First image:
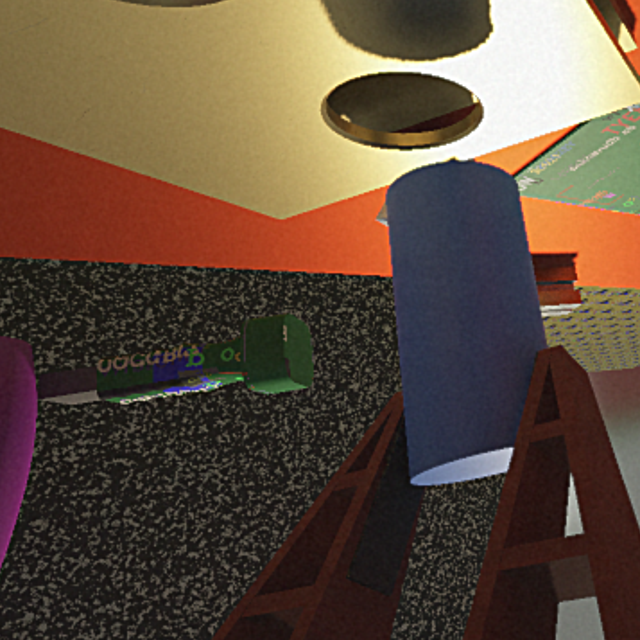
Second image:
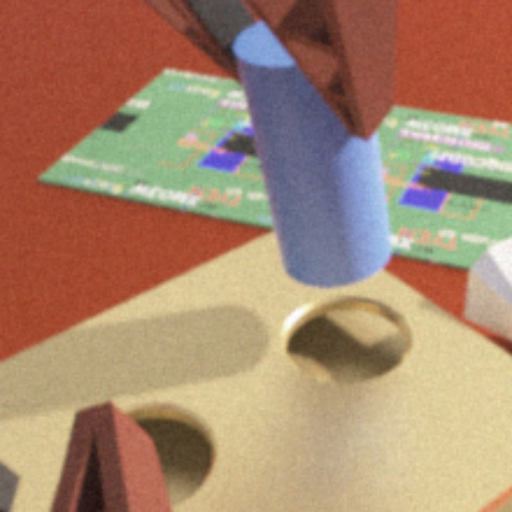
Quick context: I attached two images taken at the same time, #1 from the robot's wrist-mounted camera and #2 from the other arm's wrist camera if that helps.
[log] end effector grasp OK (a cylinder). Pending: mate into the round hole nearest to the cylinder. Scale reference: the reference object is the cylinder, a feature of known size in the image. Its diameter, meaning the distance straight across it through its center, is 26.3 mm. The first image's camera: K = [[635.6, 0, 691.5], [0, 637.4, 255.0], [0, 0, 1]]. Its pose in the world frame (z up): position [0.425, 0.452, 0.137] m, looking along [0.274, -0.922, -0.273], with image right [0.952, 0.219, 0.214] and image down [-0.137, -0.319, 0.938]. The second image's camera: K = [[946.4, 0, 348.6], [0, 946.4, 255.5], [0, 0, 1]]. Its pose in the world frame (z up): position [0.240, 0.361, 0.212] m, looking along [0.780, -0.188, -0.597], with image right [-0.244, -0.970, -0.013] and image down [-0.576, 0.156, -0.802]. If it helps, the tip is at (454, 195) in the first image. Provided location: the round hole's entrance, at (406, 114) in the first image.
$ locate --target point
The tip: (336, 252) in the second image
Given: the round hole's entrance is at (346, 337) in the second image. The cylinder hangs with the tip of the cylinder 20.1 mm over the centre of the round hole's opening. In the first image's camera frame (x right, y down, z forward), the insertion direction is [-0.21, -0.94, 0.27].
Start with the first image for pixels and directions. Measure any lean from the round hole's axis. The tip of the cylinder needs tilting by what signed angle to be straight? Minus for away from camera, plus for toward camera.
+7°
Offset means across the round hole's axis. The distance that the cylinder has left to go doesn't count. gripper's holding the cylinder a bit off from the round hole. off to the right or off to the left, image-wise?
to the right
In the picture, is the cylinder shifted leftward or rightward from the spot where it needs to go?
It's shifted rightward.
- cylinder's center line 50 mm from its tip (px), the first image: (487, 434)
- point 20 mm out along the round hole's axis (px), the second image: (345, 272)
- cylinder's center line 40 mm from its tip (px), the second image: (309, 103)
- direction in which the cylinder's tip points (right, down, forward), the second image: [0.13, 0.79, 0.60]
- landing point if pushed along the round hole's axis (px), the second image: (337, 317)
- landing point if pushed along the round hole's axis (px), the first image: (444, 111)
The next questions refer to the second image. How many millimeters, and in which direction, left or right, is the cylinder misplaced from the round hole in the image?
2 mm, left
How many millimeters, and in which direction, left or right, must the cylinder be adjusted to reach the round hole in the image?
2 mm, right
